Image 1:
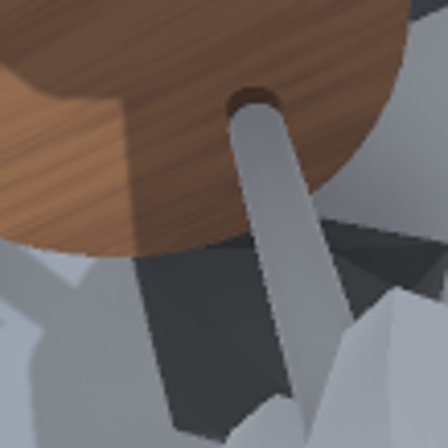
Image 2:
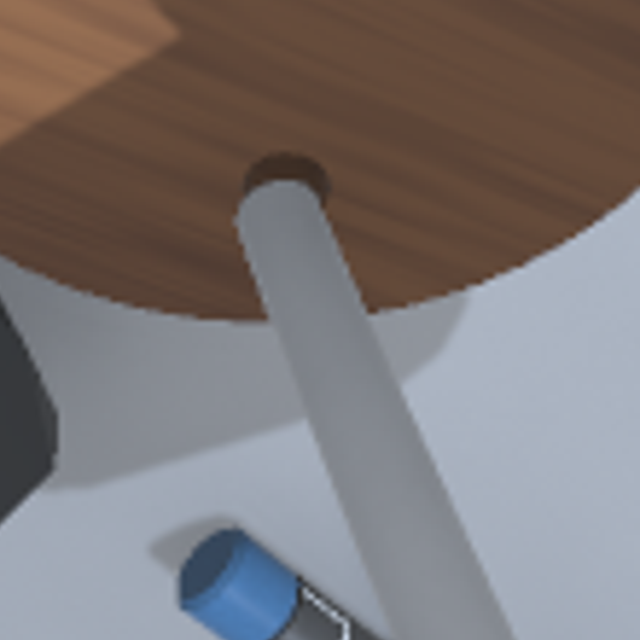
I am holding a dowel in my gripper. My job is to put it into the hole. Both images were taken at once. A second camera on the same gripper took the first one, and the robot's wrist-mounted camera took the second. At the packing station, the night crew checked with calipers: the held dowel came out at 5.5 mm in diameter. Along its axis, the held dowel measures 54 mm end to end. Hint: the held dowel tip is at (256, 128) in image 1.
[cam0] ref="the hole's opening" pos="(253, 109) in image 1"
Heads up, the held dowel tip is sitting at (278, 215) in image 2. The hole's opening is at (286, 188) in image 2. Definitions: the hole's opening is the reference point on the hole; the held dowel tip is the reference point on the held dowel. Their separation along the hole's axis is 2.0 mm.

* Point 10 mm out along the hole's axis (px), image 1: (255, 175)
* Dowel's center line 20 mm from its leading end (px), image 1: (288, 237)
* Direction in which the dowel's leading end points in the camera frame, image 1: [-0.22, -0.36, 0.91]
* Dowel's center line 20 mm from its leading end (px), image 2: (367, 436)
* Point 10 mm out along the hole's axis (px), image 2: (287, 292)
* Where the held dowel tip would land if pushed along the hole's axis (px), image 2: (278, 196)
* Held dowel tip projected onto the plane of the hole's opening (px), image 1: (256, 116)
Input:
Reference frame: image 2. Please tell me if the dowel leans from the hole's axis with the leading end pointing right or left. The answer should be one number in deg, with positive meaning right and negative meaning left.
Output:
-14
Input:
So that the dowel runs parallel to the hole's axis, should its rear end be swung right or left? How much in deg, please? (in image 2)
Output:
14 degrees left
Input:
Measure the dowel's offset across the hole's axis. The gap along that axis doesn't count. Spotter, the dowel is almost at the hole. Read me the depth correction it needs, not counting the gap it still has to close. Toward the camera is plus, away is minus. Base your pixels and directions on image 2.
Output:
+0.7 mm
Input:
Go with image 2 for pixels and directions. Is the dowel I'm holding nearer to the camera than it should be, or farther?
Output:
It's farther than it should be.
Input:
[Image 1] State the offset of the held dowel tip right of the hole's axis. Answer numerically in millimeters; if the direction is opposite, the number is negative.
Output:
+0.2
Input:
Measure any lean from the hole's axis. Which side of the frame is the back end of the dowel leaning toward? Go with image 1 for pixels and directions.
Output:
Right
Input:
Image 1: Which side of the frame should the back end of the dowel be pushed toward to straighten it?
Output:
Left
